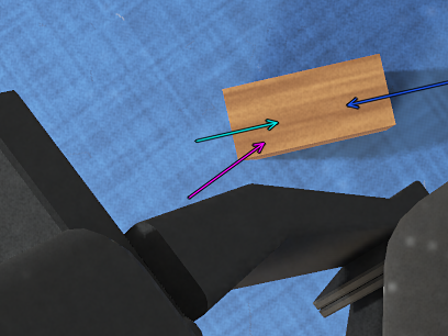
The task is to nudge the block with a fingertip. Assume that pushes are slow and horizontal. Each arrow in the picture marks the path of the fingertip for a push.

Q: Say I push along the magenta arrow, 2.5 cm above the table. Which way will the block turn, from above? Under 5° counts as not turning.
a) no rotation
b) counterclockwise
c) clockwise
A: a
